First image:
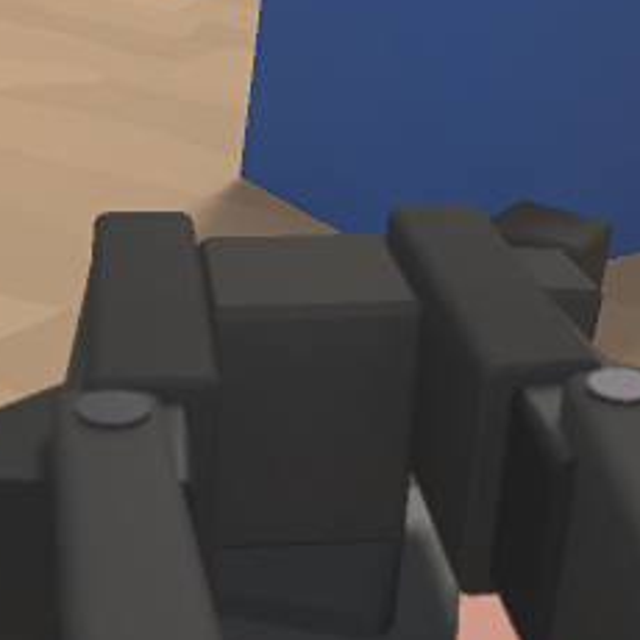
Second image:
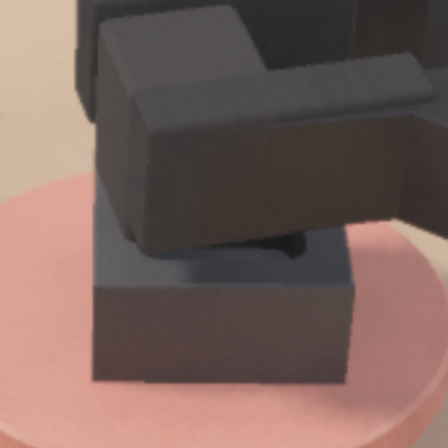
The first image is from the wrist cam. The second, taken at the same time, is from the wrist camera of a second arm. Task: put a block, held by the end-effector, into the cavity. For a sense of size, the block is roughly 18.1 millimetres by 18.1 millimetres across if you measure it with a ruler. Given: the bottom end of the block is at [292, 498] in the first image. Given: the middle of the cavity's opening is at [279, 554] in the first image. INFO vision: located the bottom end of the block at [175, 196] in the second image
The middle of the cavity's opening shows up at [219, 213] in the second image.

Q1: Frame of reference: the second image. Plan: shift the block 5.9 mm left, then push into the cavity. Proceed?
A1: No. That move goes the wrong way. Tilt the block's top 6° to the far side, pivoting on its bottom. Turn it 14° clockwise, as seen from its top. Move the block 5.9 mm right. Then slide it straight in.
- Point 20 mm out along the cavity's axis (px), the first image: [313, 356]
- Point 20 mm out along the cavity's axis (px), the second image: [226, 79]
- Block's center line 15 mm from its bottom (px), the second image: [181, 102]
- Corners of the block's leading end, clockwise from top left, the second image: [100, 167], [217, 151], [252, 226], [131, 243]
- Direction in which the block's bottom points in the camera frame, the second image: [0.00, 0.70, 0.71]
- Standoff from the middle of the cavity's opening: 2.5 mm
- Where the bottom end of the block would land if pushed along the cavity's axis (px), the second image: [174, 212]
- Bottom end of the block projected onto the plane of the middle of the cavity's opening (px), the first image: [288, 521]
